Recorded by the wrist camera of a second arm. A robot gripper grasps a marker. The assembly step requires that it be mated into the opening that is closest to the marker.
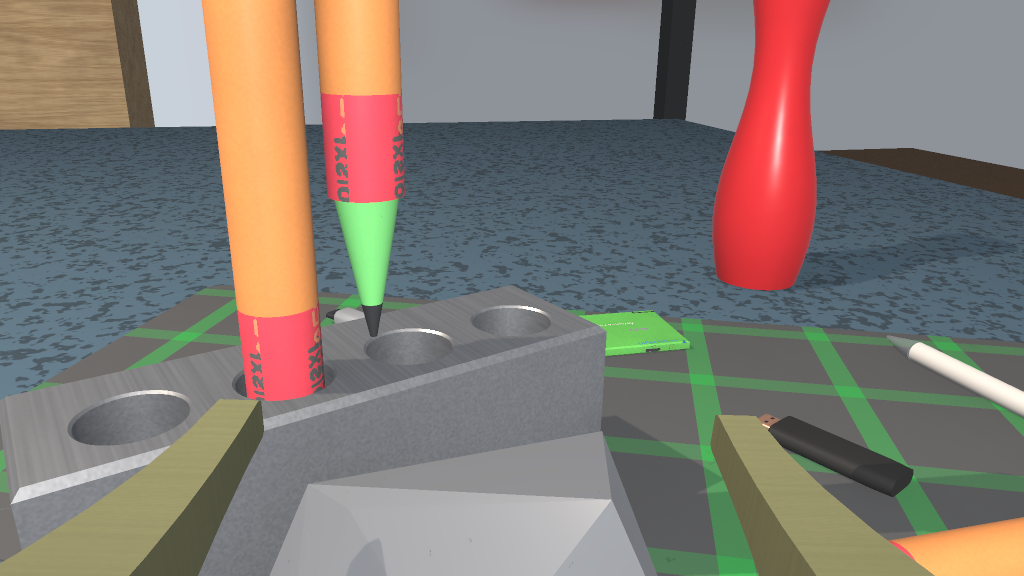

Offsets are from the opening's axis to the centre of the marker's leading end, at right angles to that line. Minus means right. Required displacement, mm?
-8.5 mm
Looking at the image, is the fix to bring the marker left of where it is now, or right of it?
The fix is to bring it right.
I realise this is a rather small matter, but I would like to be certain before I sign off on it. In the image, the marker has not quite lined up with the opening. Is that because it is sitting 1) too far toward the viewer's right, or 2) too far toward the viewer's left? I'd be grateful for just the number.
2
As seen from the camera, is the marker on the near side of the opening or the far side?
near
